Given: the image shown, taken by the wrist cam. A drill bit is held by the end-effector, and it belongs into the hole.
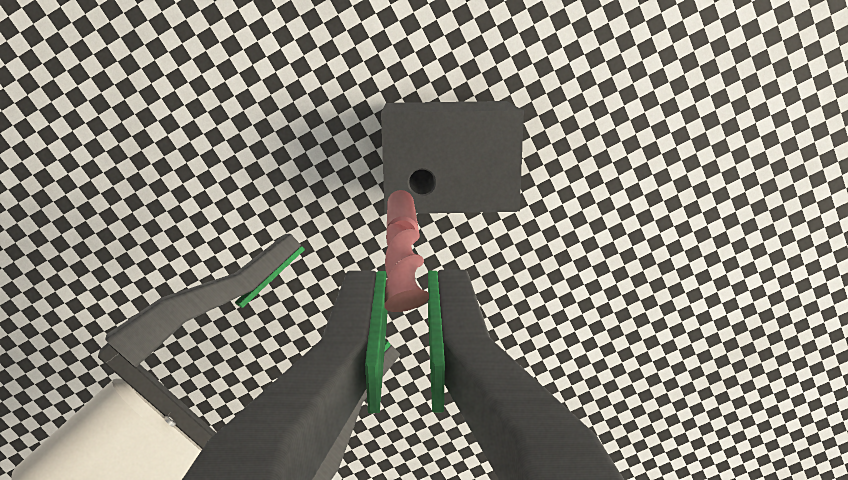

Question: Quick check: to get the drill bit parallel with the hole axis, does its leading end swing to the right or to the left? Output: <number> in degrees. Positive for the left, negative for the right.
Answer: -2
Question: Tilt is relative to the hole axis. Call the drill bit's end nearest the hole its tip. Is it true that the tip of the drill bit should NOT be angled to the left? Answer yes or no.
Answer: yes
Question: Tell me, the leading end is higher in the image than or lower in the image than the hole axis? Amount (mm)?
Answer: higher, 1.1 mm
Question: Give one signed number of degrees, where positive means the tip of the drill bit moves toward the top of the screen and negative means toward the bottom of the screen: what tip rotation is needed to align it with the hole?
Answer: 3
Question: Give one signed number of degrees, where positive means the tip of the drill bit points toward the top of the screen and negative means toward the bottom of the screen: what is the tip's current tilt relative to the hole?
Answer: -3
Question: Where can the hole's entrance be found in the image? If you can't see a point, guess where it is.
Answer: (421, 182)
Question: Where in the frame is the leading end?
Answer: (400, 202)
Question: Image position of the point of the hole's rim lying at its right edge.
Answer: (434, 182)
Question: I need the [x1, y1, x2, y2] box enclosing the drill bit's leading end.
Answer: [390, 192, 411, 212]
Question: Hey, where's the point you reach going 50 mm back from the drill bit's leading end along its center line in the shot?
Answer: (402, 236)
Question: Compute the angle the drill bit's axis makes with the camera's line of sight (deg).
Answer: 12°
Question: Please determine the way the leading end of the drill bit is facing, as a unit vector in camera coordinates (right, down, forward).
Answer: [-0.05, -0.27, 0.96]
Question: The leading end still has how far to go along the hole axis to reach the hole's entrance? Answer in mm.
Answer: Can't tell exactly when looking along the axis: about 32 to 59 mm. A look from the side would help.
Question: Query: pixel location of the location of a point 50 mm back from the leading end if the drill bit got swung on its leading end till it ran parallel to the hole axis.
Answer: (397, 245)
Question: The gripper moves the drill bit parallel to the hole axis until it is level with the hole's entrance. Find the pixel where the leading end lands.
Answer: (402, 180)
